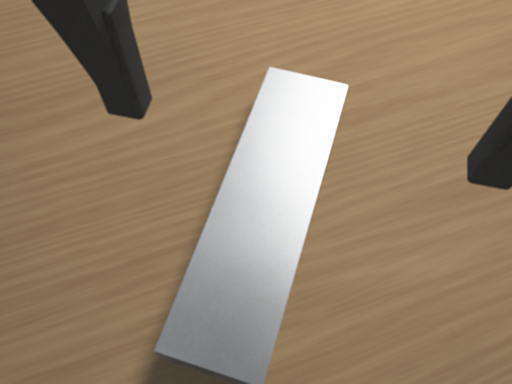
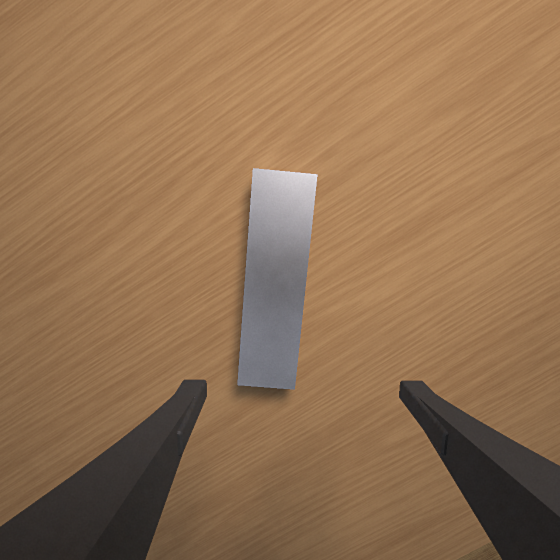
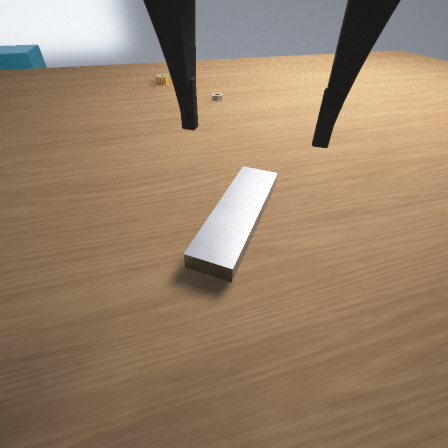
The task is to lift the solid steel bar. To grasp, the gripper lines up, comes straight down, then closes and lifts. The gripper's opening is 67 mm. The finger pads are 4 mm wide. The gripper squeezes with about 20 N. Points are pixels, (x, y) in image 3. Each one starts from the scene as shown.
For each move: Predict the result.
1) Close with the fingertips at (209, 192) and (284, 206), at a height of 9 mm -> It's held firmly, and lifts cleanly.
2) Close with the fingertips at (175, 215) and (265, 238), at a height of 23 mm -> The fingers miss it, and close on air.
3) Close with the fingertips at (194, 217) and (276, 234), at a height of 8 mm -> It's held firmly, and lifts cleanly.
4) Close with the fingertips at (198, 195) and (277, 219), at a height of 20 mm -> The fingers miss it, and close on air.
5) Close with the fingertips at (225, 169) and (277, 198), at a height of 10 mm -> It swings in the fingers, since they grip too far from its center of mass.
